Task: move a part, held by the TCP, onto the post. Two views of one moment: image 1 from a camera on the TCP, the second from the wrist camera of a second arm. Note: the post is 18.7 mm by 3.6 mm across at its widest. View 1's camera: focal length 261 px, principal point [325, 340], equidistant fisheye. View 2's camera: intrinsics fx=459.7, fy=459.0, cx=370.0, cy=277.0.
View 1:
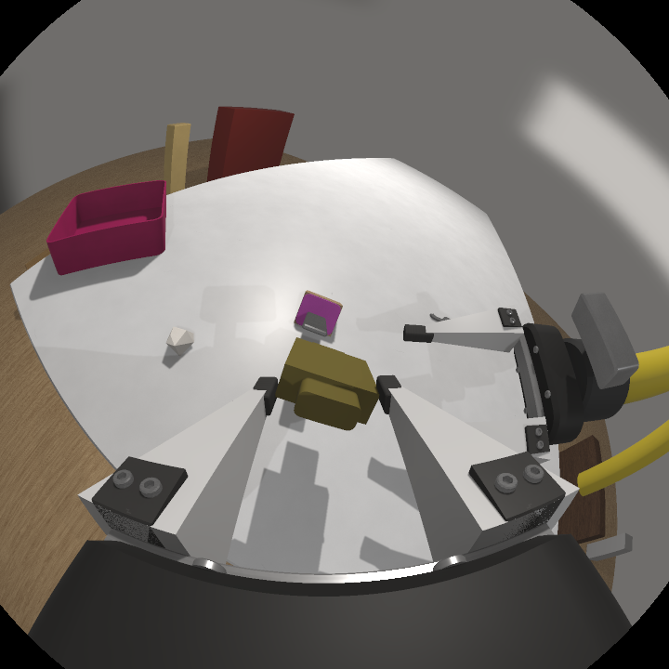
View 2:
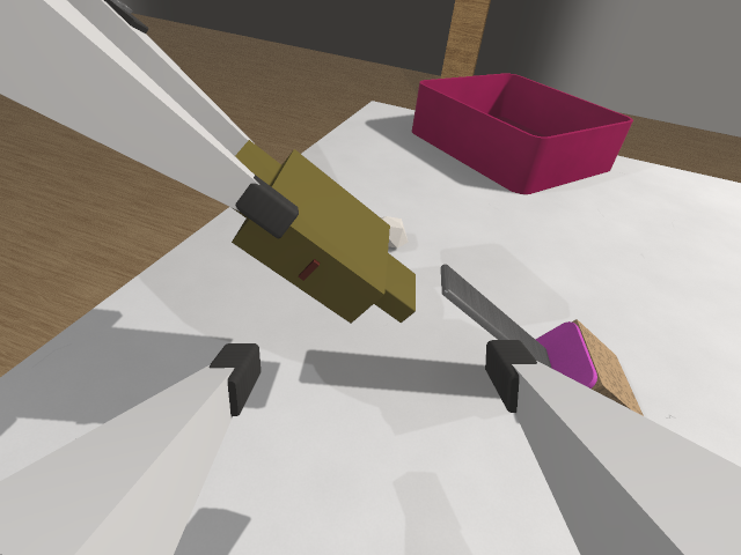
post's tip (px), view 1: [314, 330]
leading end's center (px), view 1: [326, 352]
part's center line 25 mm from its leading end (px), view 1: [327, 365]
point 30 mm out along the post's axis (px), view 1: [313, 340]
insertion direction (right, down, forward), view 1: [-0.02, -0.23, 0.97]
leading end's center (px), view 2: [408, 297]
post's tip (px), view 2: [443, 277]
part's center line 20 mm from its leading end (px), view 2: [367, 267]
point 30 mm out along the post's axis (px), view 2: [386, 231]
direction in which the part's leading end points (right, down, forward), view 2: [0.76, 0.56, 0.33]
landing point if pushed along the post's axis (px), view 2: [425, 311]
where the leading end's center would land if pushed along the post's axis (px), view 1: [326, 349]
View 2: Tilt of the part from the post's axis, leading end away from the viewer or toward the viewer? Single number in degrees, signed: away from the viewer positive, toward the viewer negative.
-1
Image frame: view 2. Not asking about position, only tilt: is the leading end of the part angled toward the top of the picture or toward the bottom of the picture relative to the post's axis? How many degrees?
up, 1°
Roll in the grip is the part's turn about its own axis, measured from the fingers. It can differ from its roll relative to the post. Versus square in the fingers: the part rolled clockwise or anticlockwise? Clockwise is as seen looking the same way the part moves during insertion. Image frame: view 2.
clockwise
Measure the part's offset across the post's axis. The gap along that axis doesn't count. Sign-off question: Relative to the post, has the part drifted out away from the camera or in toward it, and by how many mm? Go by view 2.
In toward the camera, 6.5 mm
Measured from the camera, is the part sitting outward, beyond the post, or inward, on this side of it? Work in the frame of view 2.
Inward
